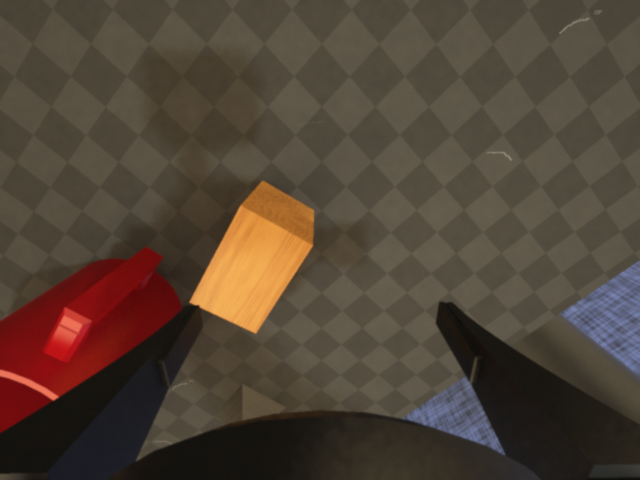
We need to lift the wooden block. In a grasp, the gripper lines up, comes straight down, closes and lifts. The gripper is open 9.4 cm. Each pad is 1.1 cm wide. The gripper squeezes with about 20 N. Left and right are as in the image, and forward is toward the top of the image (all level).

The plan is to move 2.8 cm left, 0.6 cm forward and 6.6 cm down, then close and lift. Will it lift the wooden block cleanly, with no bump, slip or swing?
Yes

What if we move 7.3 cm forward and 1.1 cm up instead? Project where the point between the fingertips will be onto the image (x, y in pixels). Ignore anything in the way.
[319, 118]

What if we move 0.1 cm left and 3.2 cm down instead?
[317, 275]

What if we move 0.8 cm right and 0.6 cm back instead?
[338, 325]

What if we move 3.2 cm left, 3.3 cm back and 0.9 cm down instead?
[249, 364]

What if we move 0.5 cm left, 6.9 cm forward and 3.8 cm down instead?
[307, 127]

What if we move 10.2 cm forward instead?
[319, 7]

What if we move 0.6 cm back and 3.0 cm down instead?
[319, 288]

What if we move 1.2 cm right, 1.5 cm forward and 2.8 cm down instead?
[345, 251]
